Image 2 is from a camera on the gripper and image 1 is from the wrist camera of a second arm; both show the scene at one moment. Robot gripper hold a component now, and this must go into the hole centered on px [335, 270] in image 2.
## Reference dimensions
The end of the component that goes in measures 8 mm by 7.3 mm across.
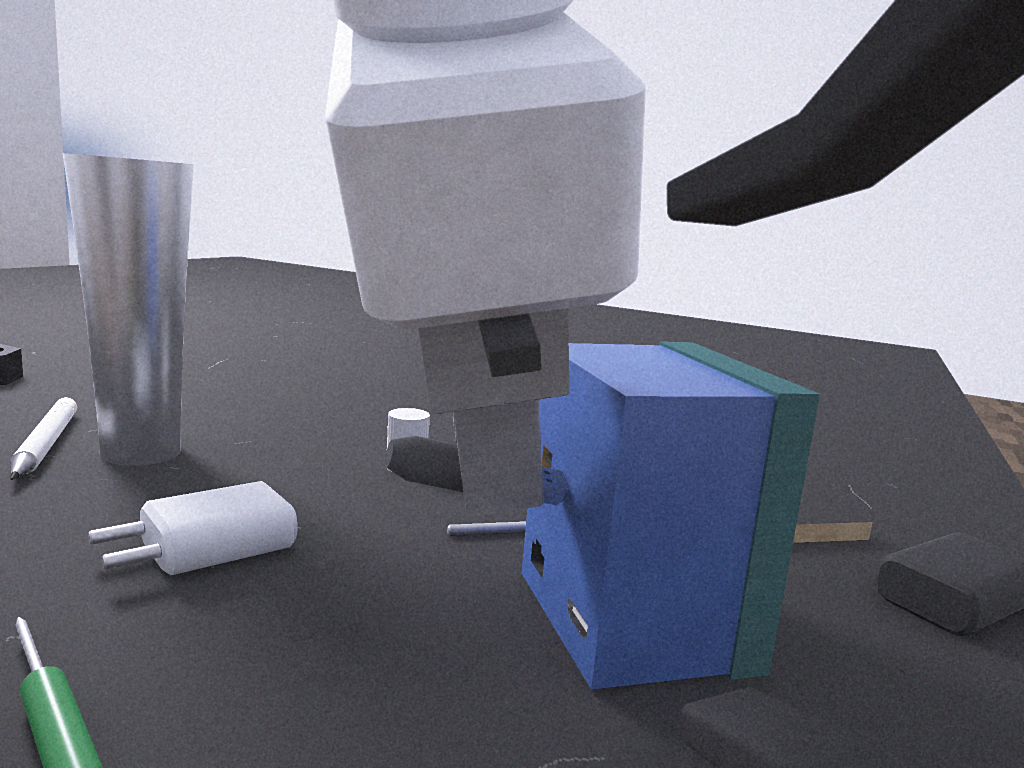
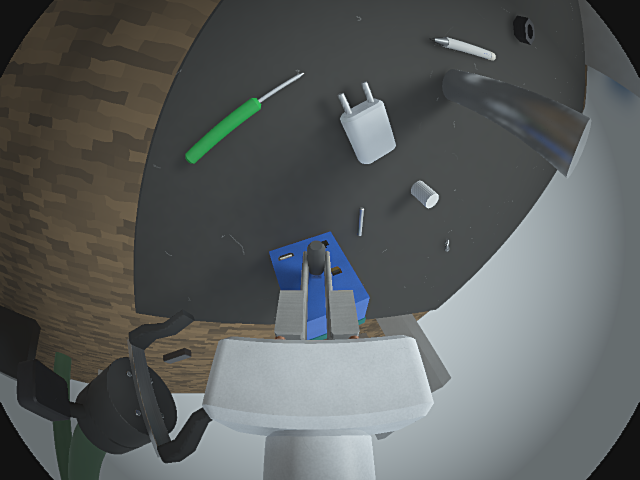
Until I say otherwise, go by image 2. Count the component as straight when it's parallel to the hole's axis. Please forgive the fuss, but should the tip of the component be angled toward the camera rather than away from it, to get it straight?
Yes
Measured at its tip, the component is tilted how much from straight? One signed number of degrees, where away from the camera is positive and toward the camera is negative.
+13°
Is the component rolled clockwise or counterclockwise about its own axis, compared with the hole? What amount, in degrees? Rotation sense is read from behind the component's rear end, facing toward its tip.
Clockwise, 21°
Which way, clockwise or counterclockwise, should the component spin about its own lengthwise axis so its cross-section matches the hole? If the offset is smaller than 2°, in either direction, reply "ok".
Counterclockwise
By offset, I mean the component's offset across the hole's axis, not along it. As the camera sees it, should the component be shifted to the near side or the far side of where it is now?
the far side
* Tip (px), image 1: (560, 489)
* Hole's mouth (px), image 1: (546, 461)
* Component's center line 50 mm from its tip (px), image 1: (392, 454)
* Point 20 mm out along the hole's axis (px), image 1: (483, 463)
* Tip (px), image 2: (316, 274)
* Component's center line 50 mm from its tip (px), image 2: (316, 246)
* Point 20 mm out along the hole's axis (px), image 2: (335, 255)
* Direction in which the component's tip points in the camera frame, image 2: [-0.01, 0.50, 0.87]
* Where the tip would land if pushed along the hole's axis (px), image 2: (316, 275)
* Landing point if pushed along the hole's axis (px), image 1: (564, 489)
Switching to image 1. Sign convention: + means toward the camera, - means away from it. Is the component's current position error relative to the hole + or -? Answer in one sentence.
The error is +.
